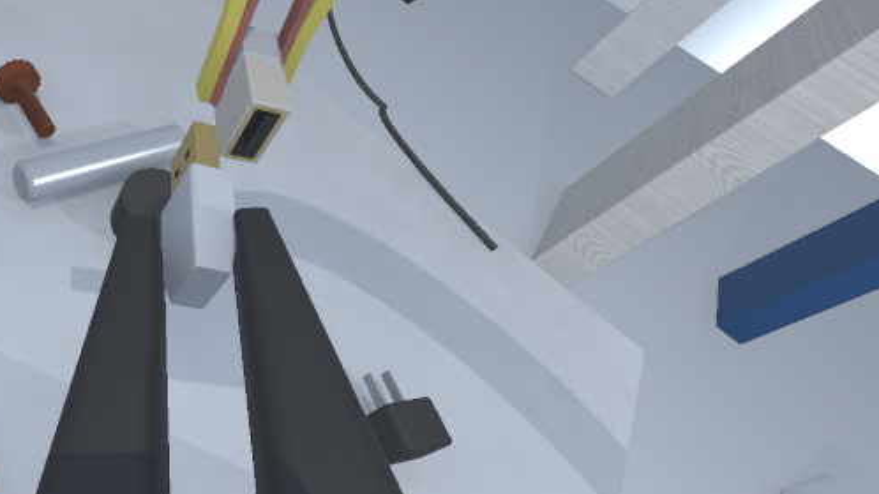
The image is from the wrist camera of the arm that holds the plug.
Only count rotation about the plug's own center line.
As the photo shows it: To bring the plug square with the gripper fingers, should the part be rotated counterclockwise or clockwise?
counterclockwise
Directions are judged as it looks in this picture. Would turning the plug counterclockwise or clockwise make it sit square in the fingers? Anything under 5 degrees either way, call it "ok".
counterclockwise
